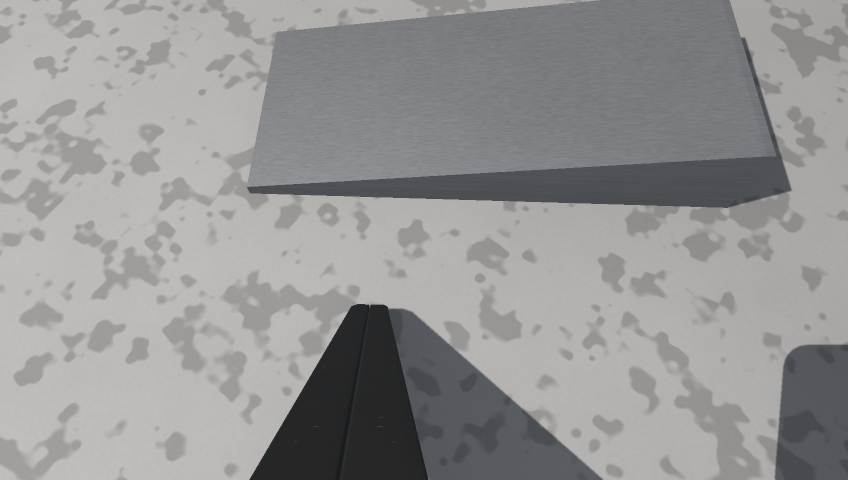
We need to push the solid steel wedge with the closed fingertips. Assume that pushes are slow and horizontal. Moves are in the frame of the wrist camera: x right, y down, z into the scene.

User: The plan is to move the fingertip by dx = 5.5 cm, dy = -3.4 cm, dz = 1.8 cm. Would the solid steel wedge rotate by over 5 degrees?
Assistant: Yes.

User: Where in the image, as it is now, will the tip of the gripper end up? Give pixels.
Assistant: [598, 164]

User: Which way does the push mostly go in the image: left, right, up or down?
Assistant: right

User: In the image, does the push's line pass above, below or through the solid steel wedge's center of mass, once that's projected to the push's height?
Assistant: Below it
